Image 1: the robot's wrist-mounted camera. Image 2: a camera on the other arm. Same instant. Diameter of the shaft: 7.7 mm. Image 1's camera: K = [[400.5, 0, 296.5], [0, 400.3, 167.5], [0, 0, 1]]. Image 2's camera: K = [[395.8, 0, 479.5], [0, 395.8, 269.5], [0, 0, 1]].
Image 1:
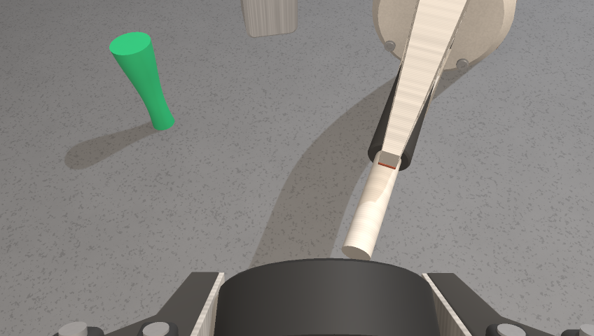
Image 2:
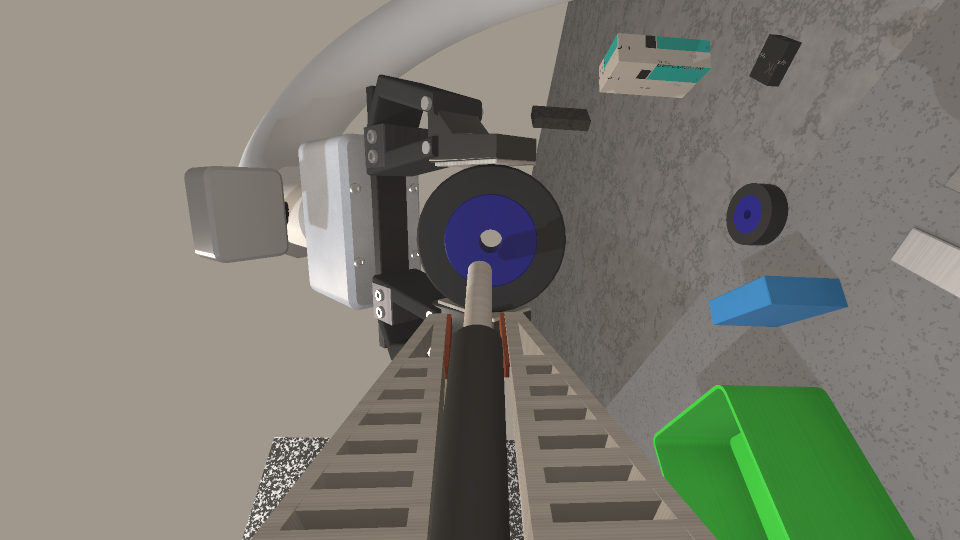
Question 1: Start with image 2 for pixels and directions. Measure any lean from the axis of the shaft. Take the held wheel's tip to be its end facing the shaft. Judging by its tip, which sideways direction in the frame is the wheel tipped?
Left
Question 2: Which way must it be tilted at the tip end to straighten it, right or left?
right
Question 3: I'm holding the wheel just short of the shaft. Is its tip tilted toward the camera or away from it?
Toward the camera.
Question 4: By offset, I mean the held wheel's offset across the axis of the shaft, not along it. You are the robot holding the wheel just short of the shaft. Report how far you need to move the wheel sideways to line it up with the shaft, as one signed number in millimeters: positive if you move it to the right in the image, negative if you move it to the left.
-3.3 mm
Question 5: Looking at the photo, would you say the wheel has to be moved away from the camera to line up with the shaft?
Yes
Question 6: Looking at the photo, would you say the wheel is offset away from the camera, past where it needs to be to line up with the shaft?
No
